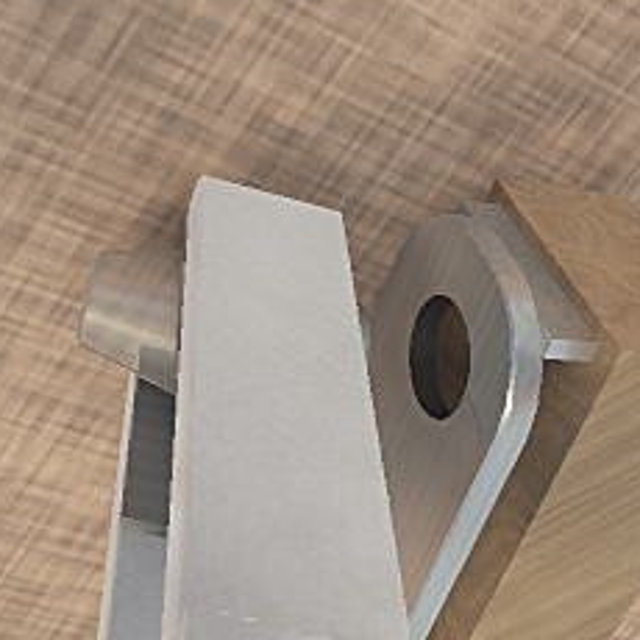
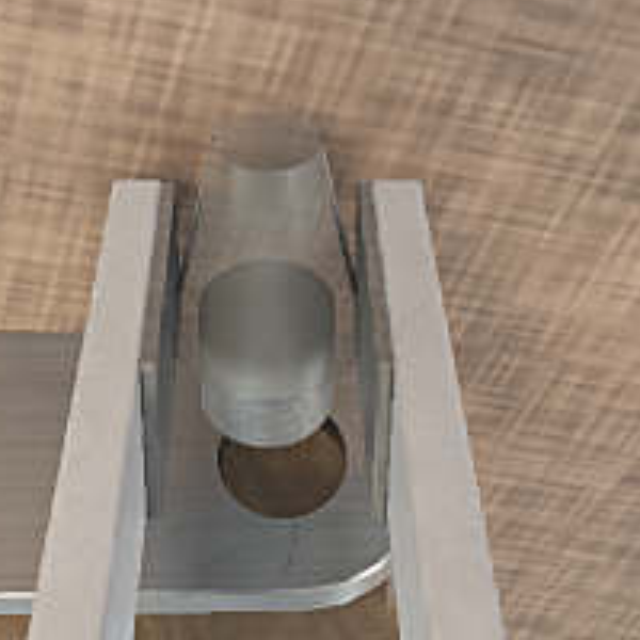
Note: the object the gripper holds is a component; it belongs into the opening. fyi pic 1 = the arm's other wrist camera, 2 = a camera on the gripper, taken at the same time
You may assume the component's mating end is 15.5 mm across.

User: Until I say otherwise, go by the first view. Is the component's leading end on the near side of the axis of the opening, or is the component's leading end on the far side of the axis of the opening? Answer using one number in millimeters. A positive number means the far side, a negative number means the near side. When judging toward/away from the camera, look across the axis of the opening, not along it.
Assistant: 1
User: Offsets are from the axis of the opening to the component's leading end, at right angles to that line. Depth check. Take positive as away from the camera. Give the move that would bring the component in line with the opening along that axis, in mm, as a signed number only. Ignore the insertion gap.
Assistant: -1
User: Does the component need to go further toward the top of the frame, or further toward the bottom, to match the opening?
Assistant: Further toward the top
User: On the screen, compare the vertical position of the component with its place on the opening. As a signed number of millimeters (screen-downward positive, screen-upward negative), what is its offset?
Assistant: +2 mm
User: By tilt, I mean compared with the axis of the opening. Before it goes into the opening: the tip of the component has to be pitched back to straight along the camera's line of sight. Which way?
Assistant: Away from the lens
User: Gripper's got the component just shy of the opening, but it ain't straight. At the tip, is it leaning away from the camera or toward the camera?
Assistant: Toward
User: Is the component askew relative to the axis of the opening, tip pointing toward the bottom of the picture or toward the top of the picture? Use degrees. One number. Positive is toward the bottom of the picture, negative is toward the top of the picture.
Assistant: 9
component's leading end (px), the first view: (349, 362)
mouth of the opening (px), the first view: (438, 356)
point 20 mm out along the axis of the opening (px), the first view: (301, 345)
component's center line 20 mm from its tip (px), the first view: (202, 325)
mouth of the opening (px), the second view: (282, 455)
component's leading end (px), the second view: (266, 398)
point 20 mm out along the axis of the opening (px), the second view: (280, 356)
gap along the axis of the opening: 13 mm
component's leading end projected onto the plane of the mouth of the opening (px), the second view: (268, 460)
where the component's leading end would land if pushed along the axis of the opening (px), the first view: (435, 368)
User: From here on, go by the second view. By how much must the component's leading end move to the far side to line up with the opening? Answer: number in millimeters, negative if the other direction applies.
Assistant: 1
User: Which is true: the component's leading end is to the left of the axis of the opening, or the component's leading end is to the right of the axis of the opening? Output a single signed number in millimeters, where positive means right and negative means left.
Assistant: -2
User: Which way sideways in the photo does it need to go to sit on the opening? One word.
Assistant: right
